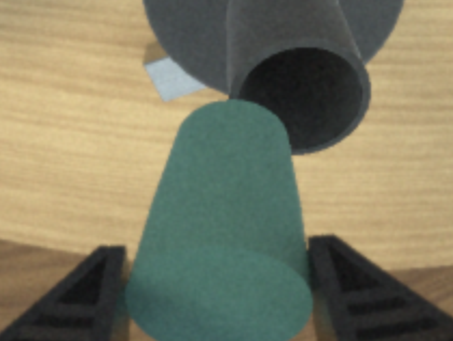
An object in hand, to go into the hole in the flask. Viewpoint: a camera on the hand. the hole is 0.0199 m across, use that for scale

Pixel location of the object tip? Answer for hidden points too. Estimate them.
[232, 144]

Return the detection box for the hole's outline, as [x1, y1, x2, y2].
[238, 47, 362, 149]

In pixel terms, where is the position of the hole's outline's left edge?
[238, 108]

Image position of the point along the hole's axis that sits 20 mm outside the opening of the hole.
[316, 173]

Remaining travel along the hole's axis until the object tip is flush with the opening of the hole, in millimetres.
9 mm

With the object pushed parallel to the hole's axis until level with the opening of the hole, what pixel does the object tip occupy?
[231, 115]

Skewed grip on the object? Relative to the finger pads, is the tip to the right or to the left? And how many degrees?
5.6° right

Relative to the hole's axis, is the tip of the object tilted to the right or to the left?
Right

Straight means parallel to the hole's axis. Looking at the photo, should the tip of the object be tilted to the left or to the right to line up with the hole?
To the left.

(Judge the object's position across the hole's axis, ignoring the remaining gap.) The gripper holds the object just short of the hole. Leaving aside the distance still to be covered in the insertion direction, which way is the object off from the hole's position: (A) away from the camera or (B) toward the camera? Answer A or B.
A

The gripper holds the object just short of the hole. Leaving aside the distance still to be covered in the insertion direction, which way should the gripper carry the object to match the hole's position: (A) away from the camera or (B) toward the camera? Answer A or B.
B
